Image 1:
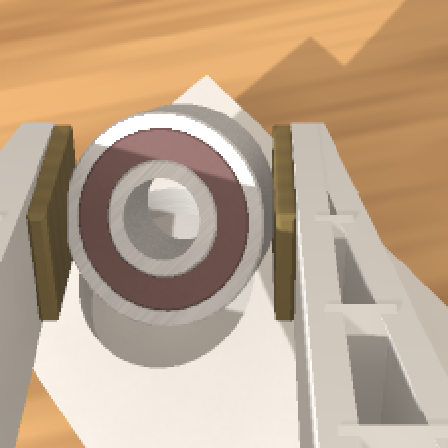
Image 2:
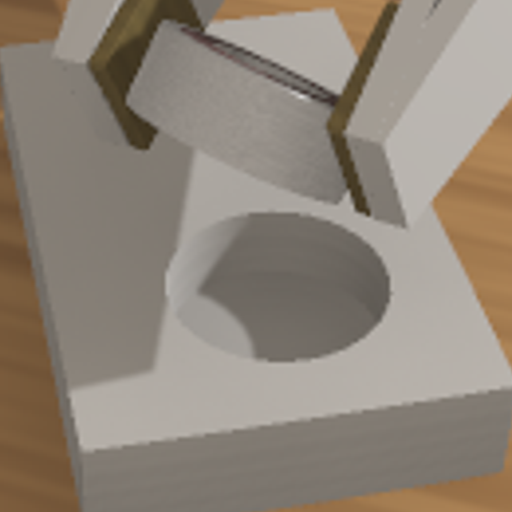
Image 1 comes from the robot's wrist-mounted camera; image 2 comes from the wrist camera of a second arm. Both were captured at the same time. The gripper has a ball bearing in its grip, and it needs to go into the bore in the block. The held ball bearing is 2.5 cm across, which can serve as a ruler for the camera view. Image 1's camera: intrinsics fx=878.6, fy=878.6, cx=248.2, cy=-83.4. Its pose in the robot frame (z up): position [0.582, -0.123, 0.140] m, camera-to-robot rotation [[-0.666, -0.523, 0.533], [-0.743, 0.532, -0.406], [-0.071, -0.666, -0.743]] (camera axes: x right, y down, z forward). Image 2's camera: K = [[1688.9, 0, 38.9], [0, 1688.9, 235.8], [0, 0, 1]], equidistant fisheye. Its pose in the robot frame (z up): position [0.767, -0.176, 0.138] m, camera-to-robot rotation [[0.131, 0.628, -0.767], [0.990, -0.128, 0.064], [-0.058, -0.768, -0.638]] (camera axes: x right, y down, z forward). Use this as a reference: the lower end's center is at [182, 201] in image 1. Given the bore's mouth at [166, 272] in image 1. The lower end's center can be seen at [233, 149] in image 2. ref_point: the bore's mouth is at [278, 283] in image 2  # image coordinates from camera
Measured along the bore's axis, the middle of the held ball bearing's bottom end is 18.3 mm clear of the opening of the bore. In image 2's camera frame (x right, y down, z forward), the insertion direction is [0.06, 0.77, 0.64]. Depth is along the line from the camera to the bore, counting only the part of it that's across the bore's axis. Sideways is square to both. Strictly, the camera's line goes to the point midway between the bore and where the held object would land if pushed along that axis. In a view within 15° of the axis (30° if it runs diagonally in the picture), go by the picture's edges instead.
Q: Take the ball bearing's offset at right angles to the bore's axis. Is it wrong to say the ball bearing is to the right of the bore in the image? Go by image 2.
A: Yes
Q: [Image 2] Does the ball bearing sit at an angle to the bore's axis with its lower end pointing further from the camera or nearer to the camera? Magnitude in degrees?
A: 29° nearer
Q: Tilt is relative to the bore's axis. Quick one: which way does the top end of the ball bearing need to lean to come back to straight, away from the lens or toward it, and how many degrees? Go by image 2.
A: Toward the lens, 29°
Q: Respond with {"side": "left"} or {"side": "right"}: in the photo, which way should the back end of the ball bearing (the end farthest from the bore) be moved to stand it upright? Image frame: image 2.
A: {"side": "left"}
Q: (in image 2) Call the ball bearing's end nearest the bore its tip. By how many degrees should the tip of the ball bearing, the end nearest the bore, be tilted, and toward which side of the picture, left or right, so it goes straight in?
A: 24° to the right
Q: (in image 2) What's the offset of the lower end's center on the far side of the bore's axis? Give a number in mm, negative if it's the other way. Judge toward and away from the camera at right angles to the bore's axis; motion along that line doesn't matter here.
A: 0.0
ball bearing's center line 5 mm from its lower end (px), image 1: [171, 210]
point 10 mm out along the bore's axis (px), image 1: [155, 245]
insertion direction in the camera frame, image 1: [0.07, 0.67, 0.74]
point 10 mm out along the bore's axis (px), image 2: [281, 213]
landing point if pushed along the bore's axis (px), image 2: [231, 281]
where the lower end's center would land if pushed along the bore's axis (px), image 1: [198, 255]
